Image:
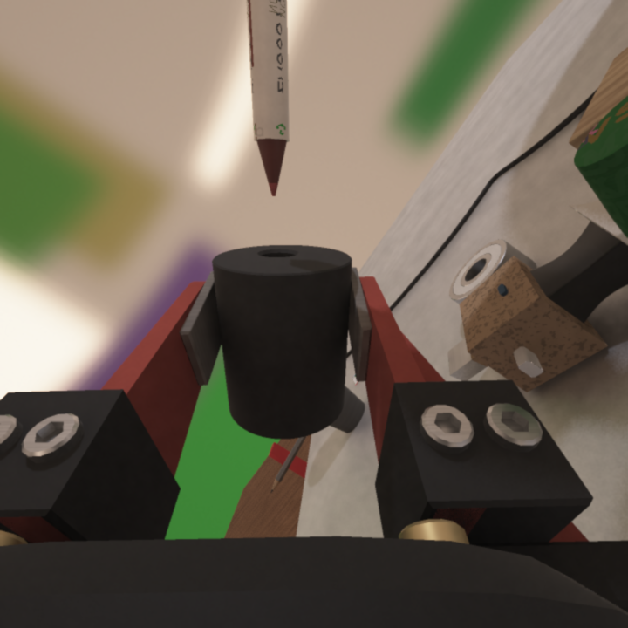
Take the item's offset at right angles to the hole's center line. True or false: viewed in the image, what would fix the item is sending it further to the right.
True
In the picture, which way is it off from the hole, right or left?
left
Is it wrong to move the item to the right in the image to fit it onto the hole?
No
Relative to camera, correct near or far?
Far
